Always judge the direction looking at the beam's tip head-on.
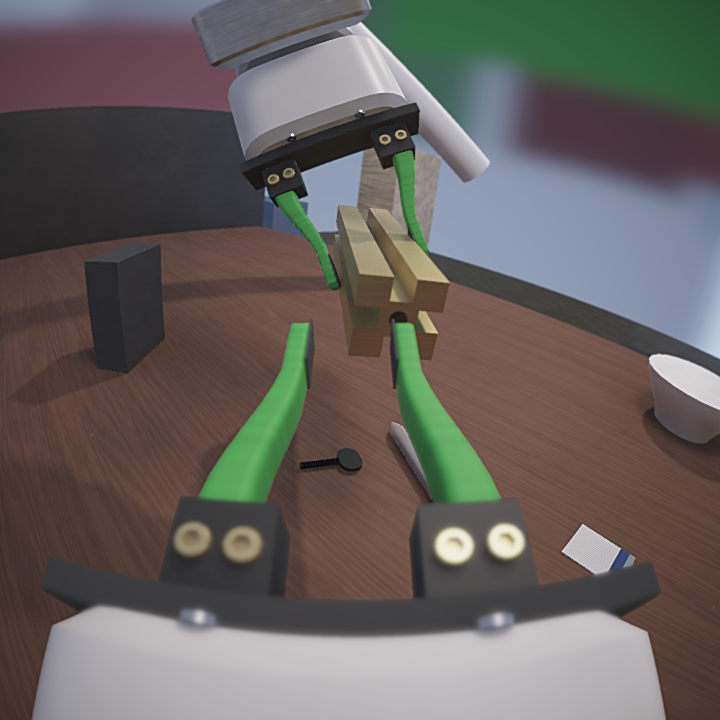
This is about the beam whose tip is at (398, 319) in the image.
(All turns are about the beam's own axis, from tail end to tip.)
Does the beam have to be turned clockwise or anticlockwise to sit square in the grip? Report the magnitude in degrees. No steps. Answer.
26° anticlockwise
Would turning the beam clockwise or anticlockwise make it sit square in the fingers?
Anticlockwise
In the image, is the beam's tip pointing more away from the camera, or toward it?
Toward
